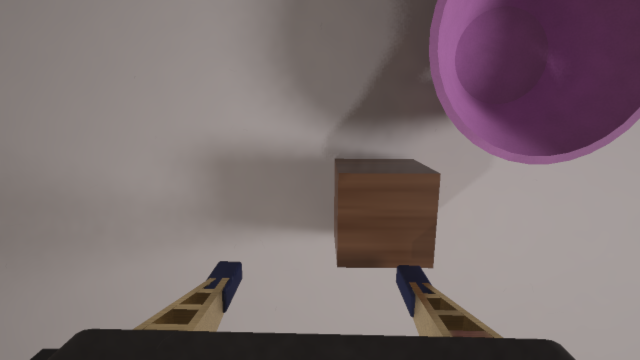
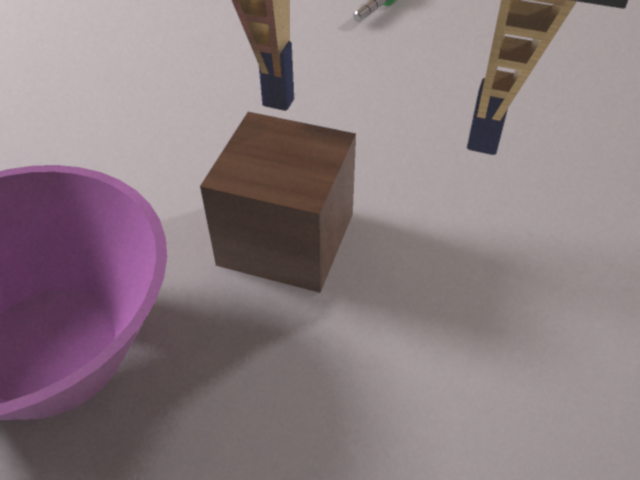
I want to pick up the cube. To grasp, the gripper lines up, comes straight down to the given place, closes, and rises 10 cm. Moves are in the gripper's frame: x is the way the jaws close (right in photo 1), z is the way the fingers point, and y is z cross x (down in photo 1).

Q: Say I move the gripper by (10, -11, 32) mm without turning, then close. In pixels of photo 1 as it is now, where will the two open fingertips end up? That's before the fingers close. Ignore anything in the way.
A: (275, 222) and (402, 225)

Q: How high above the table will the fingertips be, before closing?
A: 20 mm

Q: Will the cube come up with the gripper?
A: No.

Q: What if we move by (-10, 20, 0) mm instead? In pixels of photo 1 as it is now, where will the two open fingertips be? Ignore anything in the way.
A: (221, 311) and (370, 314)

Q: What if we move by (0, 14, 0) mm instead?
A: (243, 299) and (393, 303)
